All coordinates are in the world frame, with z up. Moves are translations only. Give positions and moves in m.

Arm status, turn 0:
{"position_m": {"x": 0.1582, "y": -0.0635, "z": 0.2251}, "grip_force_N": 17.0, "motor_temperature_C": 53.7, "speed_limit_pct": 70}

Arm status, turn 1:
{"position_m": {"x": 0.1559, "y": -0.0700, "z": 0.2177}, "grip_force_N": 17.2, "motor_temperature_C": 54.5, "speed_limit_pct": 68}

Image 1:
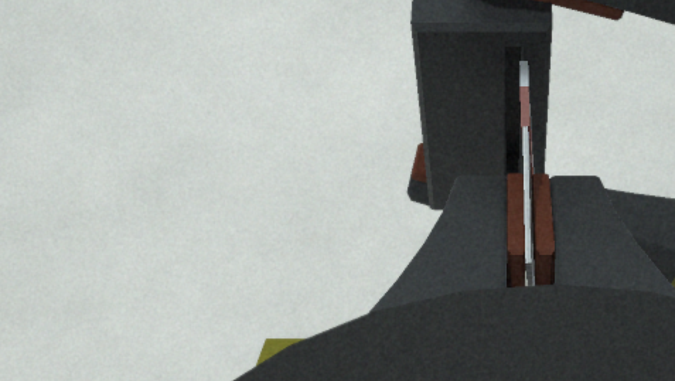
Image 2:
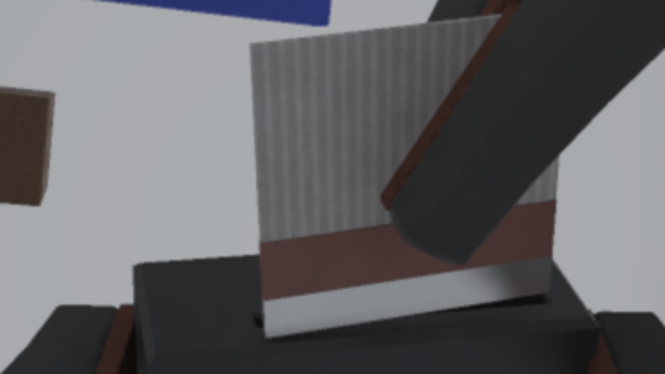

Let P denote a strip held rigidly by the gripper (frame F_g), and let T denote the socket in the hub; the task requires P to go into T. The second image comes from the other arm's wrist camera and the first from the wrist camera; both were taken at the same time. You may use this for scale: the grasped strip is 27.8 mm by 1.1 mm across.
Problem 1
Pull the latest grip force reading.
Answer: 17.2 N
